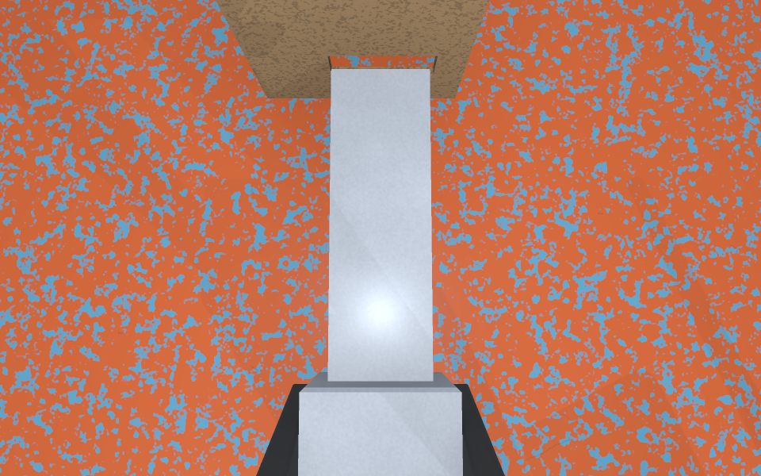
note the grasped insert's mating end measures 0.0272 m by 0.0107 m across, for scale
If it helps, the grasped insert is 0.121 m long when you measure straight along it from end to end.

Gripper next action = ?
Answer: It's lined up and straight, so guide it straight in.

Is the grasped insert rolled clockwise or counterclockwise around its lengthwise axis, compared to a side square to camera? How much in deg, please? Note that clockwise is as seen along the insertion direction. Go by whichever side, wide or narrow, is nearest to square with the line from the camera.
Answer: 0 degrees
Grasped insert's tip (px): (380, 76)
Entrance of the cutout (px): (382, 66)
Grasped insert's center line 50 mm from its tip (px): (380, 251)
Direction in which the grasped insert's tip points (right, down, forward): [0.00, -0.99, 0.12]
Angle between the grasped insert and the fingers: 68 degrees
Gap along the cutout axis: 3.1 mm
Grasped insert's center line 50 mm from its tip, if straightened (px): (380, 251)
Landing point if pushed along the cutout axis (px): (380, 66)
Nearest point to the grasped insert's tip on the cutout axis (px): (382, 76)
